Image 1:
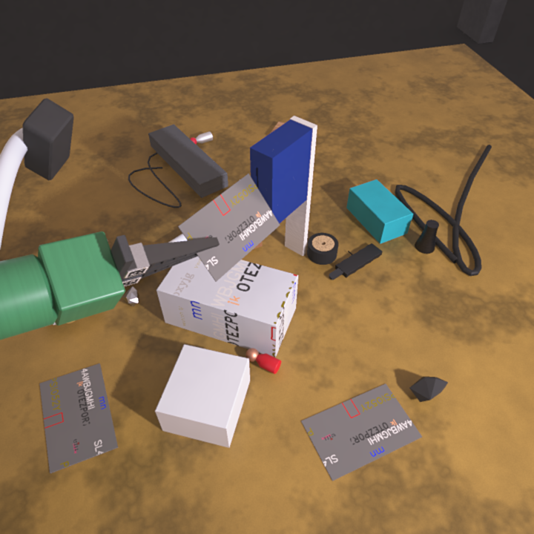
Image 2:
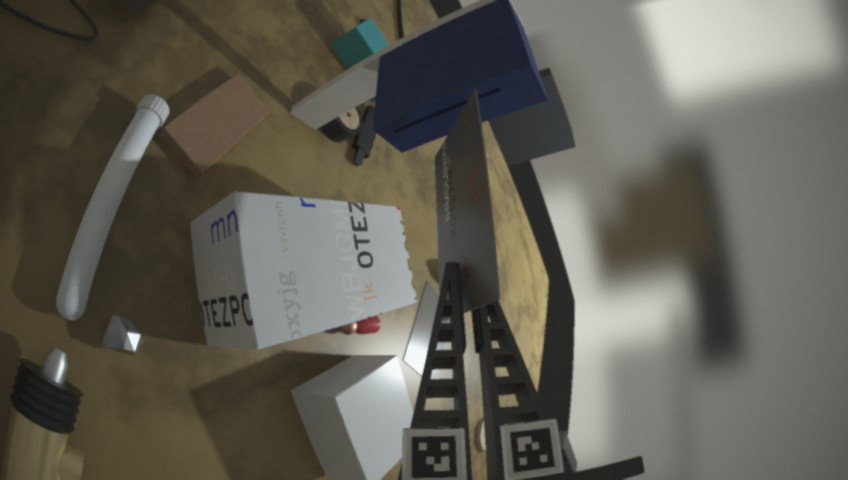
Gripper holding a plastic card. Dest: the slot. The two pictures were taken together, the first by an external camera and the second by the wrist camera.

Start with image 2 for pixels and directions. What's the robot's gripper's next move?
Twist the plastic card 41 degrees clockwise, as seen from its tail end. Shift the plastic card 4 mm left and 9 mm to the near side. Then guide it straight in.
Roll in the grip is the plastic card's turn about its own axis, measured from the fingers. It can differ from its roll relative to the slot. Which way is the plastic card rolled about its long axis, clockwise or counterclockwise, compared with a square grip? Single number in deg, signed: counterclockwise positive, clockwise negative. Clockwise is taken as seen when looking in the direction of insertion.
-15
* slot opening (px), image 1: [257, 193]
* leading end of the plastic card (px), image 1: [264, 199]
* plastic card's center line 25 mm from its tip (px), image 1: [246, 214]
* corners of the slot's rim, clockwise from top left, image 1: [255, 166], [258, 168], [258, 217], [256, 215]
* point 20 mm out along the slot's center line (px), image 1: [242, 204]
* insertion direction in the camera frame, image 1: [0.63, -0.58, 0.52]
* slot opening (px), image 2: [444, 110]
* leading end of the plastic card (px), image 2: [453, 126]
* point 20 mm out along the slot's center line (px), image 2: [446, 145]
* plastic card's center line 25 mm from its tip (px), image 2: [456, 171]
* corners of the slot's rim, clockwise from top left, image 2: [392, 130], [499, 87], [501, 91], [396, 133]
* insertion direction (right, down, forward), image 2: [-0.01, -0.93, 0.36]
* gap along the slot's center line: 2 mm
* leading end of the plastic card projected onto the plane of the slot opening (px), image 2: [452, 123]
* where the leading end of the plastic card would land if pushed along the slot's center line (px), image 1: [266, 198]
